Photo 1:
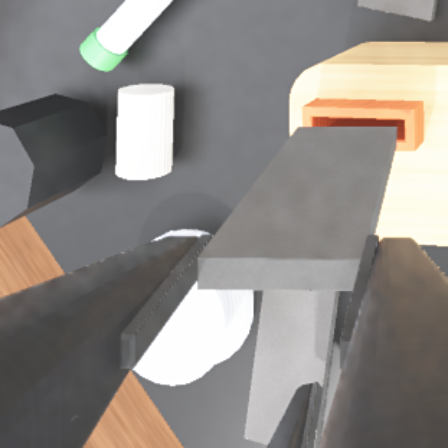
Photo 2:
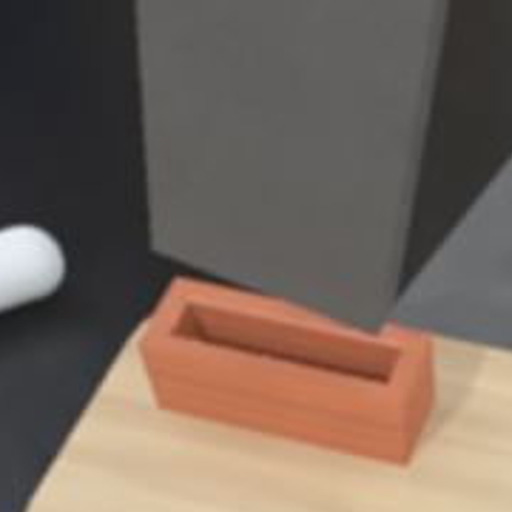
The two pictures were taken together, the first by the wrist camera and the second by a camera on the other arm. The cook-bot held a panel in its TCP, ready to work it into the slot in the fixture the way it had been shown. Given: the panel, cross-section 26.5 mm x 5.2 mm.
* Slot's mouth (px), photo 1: [357, 128]
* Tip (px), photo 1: [347, 136]
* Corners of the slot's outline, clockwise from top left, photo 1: [311, 116], [404, 119], [405, 141], [311, 137]
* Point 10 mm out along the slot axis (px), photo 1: [345, 138]
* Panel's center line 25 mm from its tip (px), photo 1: [333, 164]
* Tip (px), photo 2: [274, 279]
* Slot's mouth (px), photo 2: [284, 339]
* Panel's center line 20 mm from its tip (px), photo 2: [282, 129]
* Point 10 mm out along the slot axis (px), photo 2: [272, 271]
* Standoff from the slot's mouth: 8.8 mm
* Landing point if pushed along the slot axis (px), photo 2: [285, 337]
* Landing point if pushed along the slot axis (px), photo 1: [357, 128]

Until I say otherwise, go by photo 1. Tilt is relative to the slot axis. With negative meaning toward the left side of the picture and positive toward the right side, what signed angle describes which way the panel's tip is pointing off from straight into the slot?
-11°

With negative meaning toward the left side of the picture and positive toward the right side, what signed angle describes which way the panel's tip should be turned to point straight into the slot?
+11°

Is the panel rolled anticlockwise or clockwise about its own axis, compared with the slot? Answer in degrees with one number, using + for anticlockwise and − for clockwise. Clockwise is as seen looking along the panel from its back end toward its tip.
-1

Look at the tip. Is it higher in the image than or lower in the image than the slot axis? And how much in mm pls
0.2 mm higher
